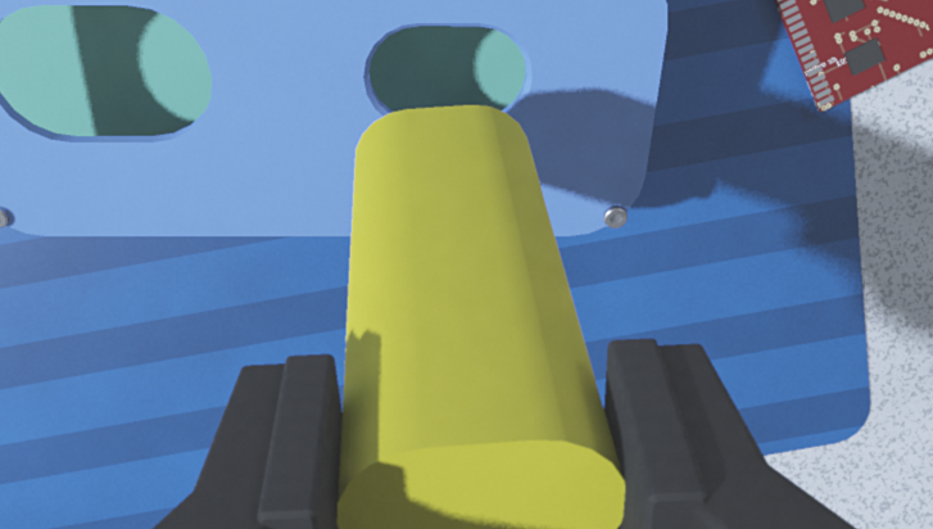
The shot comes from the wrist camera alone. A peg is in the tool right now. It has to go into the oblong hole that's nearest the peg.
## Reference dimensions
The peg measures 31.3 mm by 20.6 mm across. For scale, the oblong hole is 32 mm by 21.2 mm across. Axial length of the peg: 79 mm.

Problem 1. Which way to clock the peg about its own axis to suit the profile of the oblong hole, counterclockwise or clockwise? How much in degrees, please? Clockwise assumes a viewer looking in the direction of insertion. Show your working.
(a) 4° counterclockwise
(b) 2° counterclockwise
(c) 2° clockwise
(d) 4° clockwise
Across its tip, its midline runs from (356, 165) to (528, 153)
Matched to the oblong hole, that would run from (355, 160) to (528, 158)
So it's rolled about 4° counterclockwise
=> d
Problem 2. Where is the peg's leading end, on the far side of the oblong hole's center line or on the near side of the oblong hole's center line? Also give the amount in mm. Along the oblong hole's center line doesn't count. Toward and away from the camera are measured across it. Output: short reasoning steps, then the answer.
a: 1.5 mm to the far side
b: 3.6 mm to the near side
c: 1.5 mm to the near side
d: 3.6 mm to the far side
Tip at (442, 159), oblong hole at (448, 77)
Gap along the axis ≈ 27.3 mm
Pushed straight in, it lands at (438, 94)
Its miss has a component of 16.2 px to the far side
Scale that way ≈ 4.55 px/mm
Offset = 16.2 / 4.55 = 3.6 mm
=> d
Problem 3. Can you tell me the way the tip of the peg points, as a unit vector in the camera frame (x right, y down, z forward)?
[-0.05, -0.52, 0.85]
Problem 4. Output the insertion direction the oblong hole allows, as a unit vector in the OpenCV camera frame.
[-0.02, -0.53, 0.85]
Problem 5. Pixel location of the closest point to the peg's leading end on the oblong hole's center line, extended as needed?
(452, 140)
